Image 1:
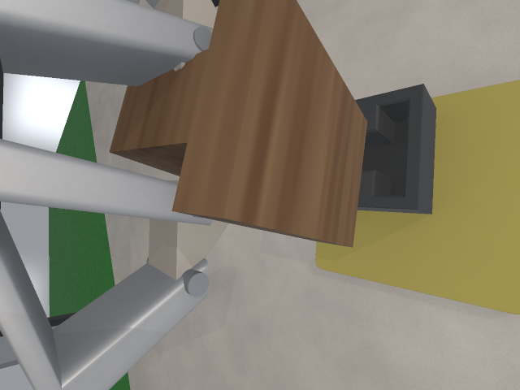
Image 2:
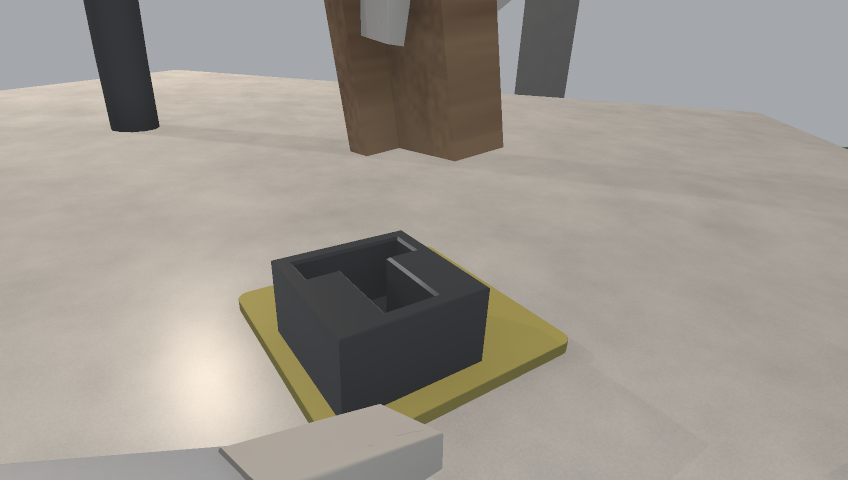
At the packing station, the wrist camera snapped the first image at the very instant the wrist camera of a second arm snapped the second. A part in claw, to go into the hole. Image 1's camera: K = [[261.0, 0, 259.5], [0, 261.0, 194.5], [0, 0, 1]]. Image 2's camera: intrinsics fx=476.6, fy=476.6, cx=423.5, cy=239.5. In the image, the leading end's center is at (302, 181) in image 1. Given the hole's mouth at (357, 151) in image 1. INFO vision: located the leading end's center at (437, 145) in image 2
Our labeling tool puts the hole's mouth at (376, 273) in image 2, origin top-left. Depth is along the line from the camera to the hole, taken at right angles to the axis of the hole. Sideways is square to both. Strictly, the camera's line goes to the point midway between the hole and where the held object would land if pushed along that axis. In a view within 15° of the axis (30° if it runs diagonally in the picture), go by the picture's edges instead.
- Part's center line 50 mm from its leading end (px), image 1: (198, 120)
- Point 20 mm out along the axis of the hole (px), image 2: (376, 218)
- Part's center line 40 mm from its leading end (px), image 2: (423, 7)
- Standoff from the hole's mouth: 41.7 mm
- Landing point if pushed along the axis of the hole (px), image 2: (431, 261)
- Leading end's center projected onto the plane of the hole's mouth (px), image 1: (350, 194)
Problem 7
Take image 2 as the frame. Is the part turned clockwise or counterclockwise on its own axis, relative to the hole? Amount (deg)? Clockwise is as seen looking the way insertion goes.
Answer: Clockwise, 0.6°
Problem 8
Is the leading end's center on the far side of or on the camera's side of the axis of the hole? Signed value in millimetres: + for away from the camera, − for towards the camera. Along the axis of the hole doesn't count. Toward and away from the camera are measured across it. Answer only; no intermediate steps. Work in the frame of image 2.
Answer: 9.9
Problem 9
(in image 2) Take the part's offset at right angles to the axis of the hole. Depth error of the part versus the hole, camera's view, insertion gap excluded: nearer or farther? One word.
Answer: farther
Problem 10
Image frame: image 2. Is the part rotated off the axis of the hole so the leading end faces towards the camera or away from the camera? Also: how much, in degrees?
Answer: Towards, 1.4°
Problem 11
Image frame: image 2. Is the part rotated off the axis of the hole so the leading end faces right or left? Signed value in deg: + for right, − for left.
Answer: 8.7
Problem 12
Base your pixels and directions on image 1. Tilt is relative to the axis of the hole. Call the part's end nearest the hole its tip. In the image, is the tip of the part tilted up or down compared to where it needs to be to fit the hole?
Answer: down
